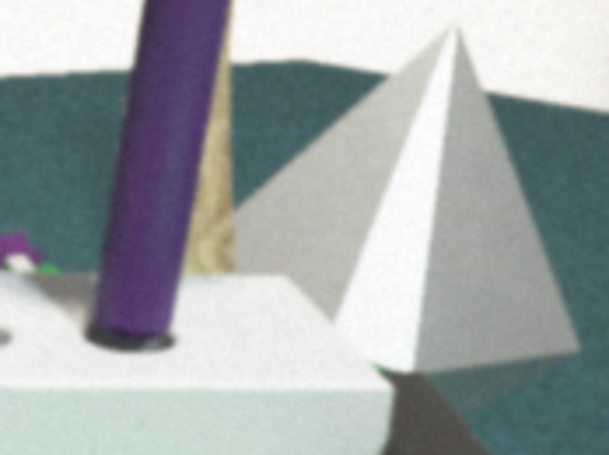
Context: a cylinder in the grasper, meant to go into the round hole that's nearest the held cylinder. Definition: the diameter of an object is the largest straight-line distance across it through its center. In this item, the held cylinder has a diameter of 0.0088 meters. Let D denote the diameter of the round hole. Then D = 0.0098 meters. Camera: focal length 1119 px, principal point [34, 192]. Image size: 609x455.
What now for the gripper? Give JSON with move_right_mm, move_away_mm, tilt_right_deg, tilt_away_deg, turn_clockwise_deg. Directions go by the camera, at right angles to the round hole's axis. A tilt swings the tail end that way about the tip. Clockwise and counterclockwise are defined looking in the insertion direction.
{"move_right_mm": -0.1, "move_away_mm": 0.1, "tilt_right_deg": -5, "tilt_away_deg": -3, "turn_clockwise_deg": 0}

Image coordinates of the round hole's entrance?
[129, 334]

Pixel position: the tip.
[129, 330]

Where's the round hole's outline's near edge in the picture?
[127, 352]

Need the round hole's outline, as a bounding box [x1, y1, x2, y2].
[82, 318, 175, 352]

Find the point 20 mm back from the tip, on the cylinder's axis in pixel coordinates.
[161, 144]

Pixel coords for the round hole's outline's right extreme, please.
[175, 338]

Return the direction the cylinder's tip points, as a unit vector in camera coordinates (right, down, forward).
[-0.14, 0.97, 0.20]

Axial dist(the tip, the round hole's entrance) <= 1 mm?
yes

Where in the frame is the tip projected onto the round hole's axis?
[129, 330]

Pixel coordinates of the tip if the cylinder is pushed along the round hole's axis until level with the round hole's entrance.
[129, 335]
